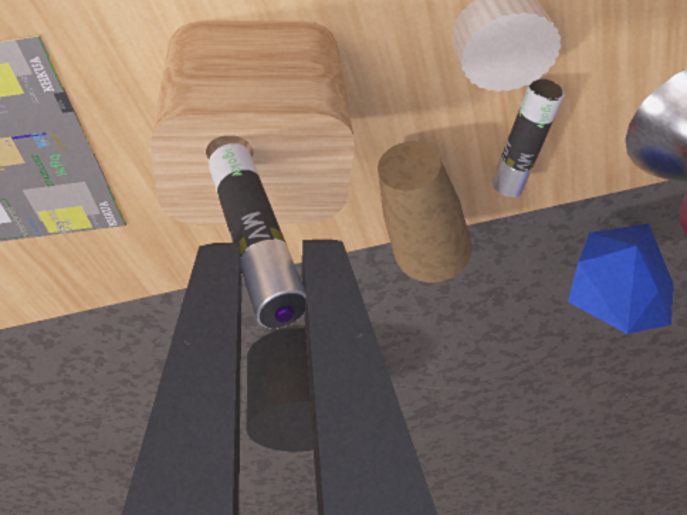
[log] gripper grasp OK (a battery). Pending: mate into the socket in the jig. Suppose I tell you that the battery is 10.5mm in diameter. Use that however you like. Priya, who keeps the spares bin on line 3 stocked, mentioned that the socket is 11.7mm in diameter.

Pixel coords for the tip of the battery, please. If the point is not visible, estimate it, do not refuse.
[229, 159]

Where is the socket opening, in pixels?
[229, 152]

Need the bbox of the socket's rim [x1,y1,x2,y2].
[205, 135, 253, 168]

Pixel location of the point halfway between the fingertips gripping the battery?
[271, 256]

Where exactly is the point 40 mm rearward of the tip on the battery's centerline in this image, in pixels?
[277, 293]

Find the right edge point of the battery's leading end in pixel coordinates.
[249, 156]

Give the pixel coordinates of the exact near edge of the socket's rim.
[230, 135]

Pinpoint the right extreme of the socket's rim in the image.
[253, 152]

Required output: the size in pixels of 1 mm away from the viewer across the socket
2.9

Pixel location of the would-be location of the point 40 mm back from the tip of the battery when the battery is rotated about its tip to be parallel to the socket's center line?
[223, 312]

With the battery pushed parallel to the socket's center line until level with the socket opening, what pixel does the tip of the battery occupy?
[229, 152]

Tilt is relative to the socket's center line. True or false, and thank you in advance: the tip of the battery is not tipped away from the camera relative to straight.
False

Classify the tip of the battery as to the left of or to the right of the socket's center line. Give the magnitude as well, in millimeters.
0.0 mm
